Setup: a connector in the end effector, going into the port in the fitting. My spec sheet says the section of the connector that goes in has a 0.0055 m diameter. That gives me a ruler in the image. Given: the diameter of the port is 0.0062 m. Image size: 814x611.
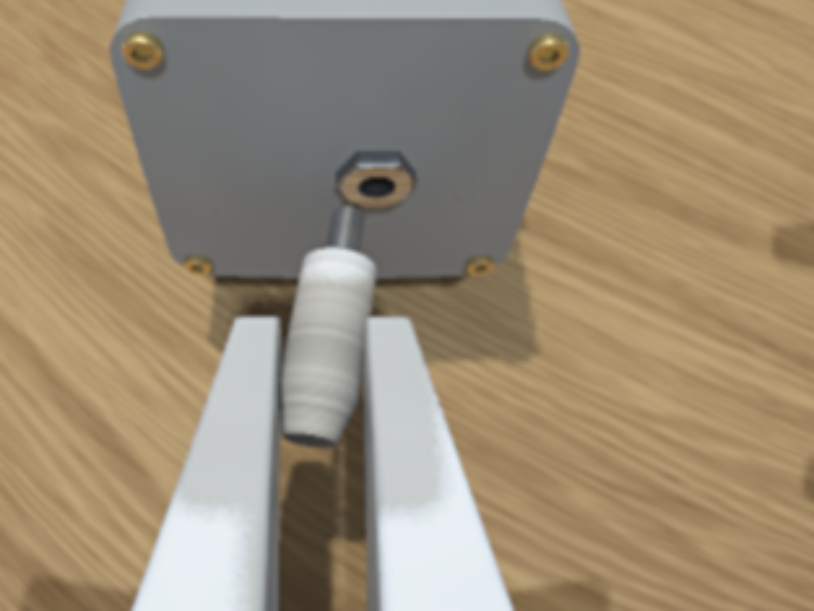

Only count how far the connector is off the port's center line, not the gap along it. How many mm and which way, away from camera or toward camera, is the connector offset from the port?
6 mm away from the camera.
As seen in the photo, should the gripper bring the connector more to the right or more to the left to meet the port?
It should bring it more to the right.
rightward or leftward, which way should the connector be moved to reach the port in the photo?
rightward
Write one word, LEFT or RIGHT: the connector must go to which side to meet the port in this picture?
RIGHT
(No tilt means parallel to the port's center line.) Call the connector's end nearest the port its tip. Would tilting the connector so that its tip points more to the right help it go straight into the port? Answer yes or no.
no
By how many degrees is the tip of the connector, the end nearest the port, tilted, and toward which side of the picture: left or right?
9° to the right
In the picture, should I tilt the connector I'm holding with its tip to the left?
Yes
